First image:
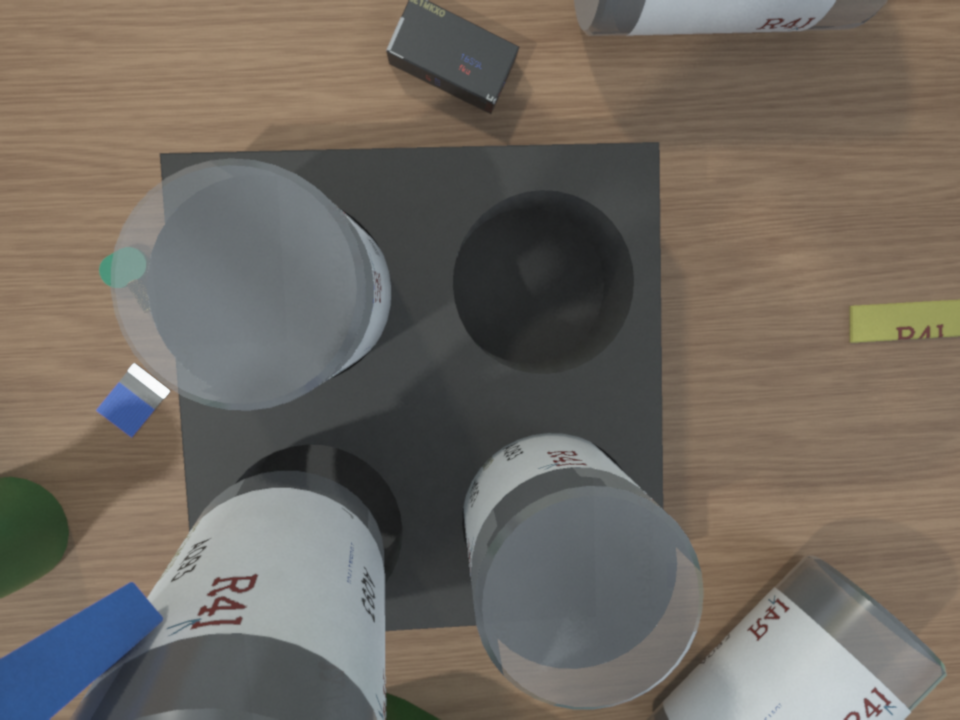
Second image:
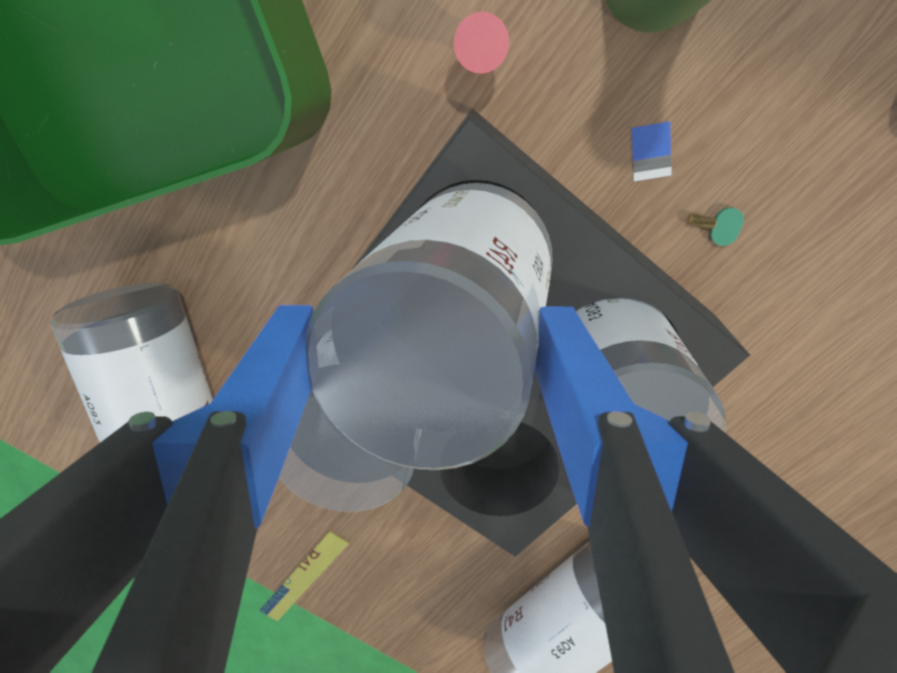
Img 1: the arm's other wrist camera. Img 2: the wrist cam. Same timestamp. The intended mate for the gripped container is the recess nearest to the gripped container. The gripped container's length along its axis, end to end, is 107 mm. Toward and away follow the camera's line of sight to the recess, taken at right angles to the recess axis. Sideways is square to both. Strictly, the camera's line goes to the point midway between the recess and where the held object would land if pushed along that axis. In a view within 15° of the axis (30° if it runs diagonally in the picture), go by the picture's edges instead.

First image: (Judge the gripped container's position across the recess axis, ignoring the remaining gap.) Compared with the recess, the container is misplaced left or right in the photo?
Left
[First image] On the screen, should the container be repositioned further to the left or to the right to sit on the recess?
It should be repositioned further to the right.
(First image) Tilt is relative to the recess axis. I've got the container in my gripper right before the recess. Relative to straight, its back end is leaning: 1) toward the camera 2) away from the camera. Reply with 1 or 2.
2
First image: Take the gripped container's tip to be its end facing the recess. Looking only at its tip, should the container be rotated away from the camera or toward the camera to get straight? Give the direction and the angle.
Away from the camera, 3°
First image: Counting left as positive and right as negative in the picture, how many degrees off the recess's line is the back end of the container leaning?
-8°
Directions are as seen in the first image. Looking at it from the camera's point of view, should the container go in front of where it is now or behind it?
front
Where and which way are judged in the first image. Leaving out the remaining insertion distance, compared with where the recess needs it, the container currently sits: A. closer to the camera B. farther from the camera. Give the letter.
B
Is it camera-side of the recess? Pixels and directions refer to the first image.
No.
